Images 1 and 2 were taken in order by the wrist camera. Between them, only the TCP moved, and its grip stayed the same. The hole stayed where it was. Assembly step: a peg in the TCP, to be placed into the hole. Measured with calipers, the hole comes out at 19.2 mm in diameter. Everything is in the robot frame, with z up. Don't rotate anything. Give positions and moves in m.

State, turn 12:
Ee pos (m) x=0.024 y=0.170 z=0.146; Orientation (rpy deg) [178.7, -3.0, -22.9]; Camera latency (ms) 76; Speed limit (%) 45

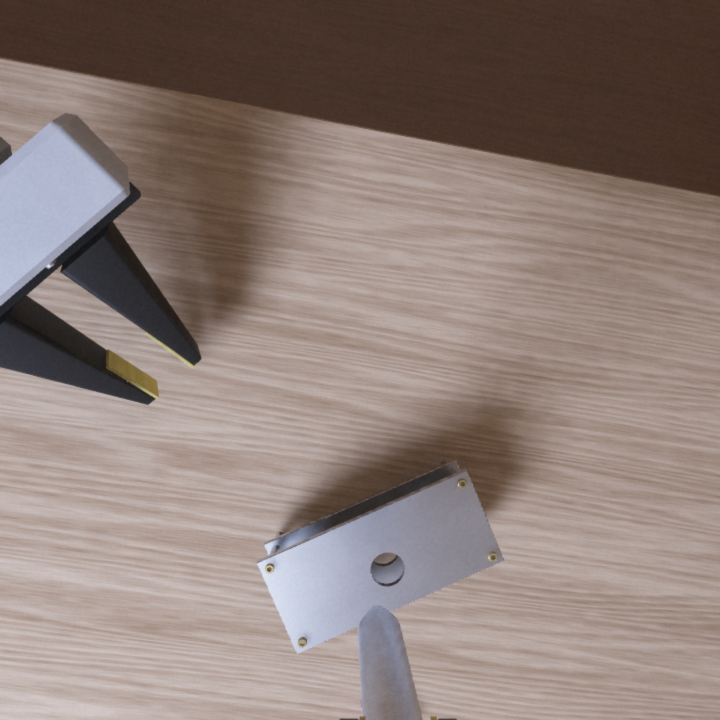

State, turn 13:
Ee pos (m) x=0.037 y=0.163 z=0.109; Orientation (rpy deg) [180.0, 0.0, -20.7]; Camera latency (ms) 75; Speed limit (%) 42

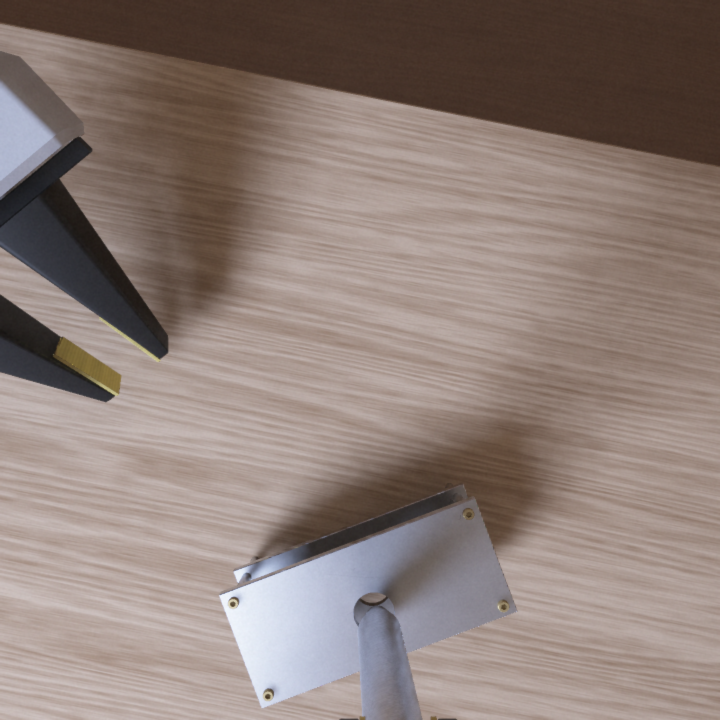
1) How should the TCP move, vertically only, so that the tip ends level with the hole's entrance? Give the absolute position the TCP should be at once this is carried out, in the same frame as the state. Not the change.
x=0.037 y=0.163 z=0.106
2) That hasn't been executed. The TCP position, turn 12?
x=0.024 y=0.170 z=0.146
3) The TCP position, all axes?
x=0.037 y=0.163 z=0.109
